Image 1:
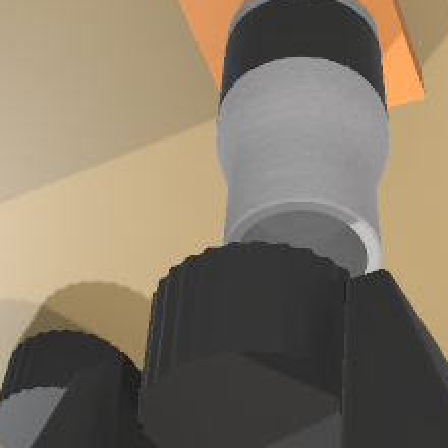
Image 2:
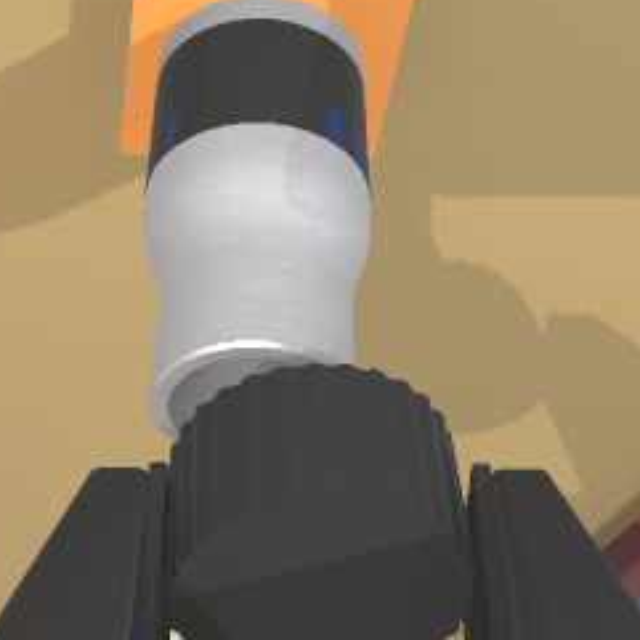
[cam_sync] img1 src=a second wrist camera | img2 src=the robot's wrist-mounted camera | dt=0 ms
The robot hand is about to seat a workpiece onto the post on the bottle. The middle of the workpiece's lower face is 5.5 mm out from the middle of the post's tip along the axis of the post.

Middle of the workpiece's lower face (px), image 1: (260, 311)
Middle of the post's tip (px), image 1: (301, 259)
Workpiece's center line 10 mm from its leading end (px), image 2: (320, 565)
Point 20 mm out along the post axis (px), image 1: (300, 409)
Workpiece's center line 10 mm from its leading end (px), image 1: (257, 394)

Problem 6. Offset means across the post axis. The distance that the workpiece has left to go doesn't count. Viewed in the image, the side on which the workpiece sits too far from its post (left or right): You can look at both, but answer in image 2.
Right

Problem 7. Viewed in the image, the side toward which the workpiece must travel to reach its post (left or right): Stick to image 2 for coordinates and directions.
Left
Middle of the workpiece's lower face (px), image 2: (311, 462)

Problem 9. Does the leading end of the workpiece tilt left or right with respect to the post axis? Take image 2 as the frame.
Left

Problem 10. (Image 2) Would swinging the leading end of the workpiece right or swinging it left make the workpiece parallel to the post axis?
Right
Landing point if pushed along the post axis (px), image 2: (311, 407)

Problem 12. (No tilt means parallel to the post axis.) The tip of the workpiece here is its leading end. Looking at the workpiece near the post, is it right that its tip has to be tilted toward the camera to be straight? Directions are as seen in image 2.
Yes

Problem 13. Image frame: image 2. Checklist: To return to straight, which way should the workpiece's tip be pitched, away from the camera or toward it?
The tip should be pitched 6.8° toward the camera.
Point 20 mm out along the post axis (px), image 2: (247, 631)
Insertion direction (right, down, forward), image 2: [-0.02, -0.63, 0.77]
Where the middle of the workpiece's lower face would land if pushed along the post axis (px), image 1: (262, 274)
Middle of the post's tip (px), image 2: (252, 408)
